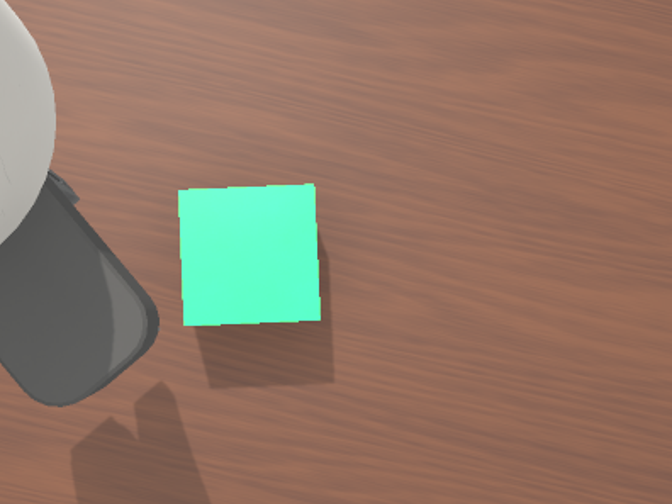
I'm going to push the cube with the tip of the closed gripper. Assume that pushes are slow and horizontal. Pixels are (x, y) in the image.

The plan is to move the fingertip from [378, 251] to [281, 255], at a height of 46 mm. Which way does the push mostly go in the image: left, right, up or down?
left

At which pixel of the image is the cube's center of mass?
[249, 258]

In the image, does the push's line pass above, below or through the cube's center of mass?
Through it

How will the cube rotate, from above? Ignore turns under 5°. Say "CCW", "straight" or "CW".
straight
